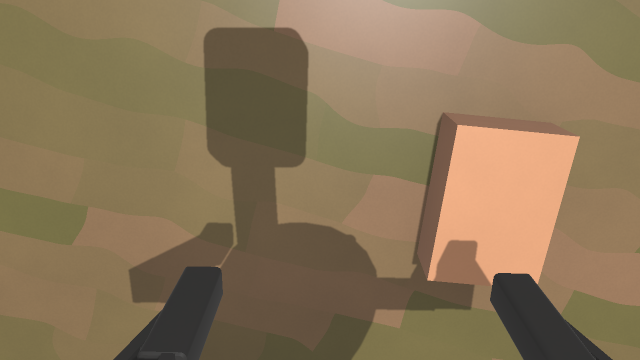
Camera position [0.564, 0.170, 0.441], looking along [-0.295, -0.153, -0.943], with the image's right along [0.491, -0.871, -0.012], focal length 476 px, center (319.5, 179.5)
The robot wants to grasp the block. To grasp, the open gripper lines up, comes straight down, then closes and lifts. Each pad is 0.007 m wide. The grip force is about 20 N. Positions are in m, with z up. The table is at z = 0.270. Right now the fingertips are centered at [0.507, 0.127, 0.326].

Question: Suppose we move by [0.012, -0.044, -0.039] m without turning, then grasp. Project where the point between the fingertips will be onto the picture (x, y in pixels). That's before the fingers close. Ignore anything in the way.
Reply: [472, 255]

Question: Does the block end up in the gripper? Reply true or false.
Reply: true
